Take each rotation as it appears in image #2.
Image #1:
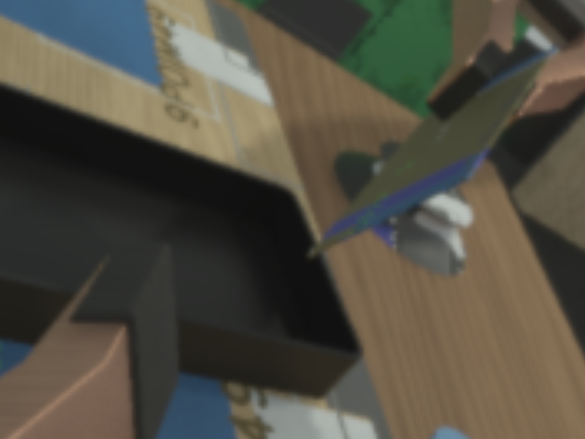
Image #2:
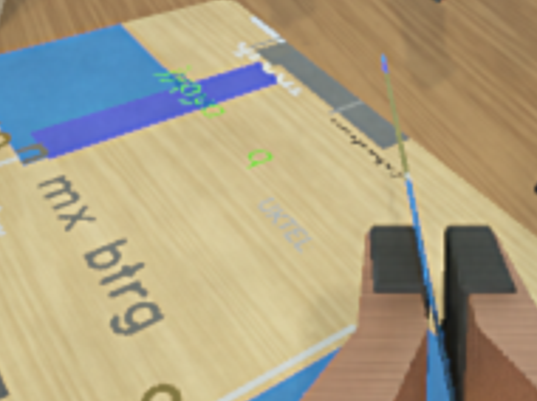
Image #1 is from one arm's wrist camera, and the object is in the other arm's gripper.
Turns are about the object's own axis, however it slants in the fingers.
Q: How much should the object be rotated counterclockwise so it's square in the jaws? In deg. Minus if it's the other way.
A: -12

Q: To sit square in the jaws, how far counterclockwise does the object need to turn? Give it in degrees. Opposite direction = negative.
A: -12
